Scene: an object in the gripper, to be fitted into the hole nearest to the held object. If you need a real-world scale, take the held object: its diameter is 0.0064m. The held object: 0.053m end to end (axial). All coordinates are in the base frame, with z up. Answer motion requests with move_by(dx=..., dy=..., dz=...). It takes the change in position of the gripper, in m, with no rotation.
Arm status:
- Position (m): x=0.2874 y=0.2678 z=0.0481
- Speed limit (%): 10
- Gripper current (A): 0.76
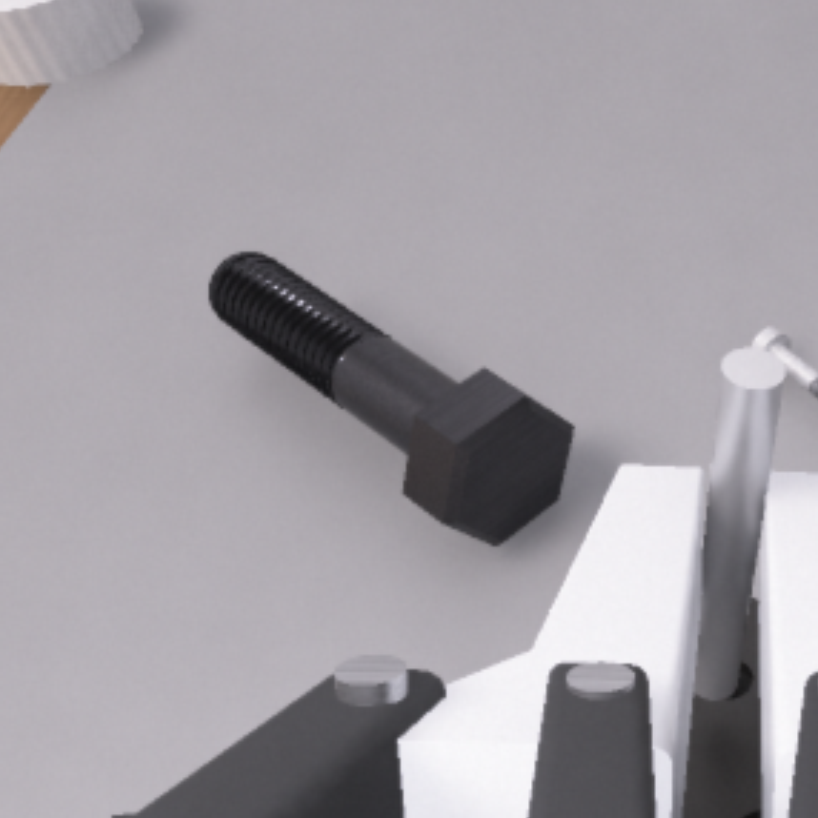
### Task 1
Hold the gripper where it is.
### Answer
move_by(dx=0.0000, dy=0.0000, dz=0.0000)
